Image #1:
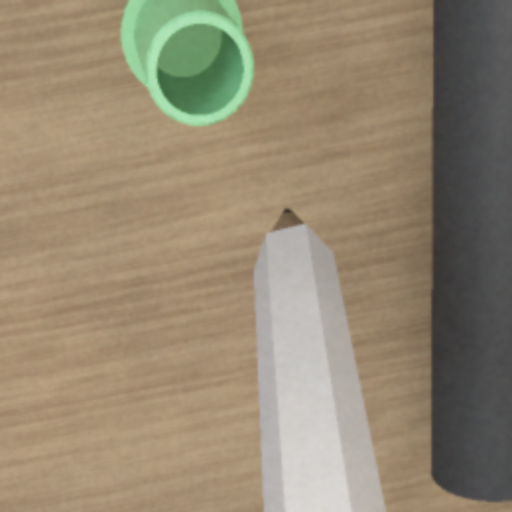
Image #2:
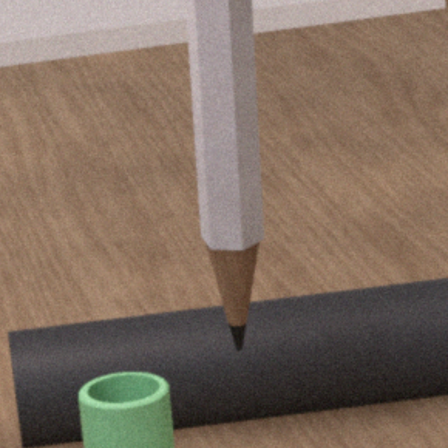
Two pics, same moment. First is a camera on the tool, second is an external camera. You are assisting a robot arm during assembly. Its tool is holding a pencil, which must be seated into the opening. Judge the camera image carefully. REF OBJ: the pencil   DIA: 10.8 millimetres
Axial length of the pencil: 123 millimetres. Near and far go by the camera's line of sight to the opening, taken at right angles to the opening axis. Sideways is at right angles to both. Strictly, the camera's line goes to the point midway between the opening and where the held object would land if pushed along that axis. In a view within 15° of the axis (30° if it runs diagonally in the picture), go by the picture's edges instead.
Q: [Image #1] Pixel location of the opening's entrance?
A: (200, 70)
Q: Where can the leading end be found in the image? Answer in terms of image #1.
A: (287, 211)
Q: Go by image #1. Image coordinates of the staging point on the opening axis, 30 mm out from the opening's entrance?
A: (226, 121)
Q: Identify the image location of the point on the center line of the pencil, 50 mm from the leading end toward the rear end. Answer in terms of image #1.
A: (304, 350)
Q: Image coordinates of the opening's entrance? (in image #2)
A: (123, 388)
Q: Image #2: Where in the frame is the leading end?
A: (239, 348)
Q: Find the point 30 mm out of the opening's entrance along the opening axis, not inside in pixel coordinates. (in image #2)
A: (106, 217)
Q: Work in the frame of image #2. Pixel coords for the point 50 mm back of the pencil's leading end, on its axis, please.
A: (223, 75)
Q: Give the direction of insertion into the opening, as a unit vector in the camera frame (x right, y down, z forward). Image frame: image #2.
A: [0.09, 0.92, 0.37]
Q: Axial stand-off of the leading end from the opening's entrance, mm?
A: 0.2 mm
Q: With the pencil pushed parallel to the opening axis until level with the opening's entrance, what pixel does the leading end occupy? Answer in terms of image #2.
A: (239, 350)
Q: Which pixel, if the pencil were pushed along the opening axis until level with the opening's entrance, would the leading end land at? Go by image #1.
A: (287, 211)
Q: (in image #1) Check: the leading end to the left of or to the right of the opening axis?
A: Right
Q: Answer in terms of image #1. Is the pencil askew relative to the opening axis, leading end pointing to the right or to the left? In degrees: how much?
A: Right, 7 degrees
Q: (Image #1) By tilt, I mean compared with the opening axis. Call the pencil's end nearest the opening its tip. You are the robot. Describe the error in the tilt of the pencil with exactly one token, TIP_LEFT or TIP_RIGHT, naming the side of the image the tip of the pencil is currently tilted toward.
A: TIP_RIGHT
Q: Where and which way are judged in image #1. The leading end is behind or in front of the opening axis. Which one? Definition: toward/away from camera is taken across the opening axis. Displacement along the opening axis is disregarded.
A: Behind
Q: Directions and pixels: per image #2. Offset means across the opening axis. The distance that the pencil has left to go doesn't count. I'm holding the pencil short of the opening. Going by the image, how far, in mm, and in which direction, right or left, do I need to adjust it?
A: 20.1 mm, left
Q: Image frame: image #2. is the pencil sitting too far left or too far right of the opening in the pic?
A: too far right
